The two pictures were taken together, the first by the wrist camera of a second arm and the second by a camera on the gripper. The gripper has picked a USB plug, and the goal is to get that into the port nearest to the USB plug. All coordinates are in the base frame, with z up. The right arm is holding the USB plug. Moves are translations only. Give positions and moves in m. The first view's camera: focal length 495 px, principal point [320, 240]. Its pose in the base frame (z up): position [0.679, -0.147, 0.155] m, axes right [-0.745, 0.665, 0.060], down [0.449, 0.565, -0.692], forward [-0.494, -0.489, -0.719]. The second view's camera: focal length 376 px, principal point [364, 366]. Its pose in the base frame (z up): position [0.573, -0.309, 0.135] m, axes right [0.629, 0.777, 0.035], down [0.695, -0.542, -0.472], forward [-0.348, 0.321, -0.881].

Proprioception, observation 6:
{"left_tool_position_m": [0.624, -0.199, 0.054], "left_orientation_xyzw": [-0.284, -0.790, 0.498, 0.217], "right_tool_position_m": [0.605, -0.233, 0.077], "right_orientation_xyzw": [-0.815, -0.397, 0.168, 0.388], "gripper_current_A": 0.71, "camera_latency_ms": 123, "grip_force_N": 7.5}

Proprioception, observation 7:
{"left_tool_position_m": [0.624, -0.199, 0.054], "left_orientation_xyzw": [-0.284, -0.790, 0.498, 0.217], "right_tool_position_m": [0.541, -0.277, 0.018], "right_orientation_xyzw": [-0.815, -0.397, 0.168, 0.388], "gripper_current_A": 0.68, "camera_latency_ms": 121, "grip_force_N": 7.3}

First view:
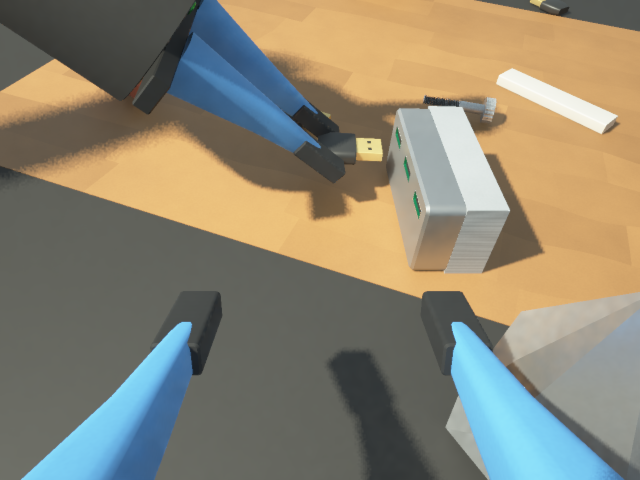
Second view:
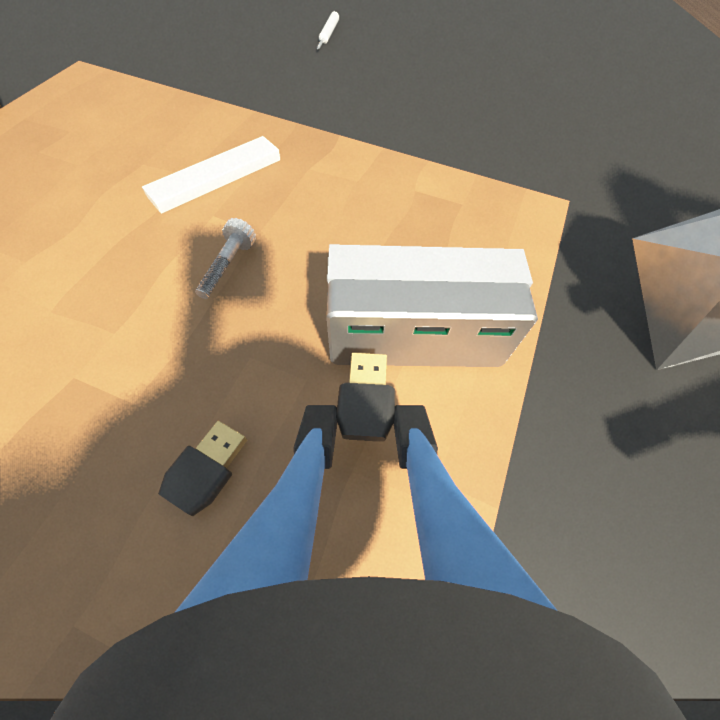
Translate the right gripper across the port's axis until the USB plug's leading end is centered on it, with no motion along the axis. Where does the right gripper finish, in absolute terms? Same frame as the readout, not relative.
[0.540, -0.278, 0.024]
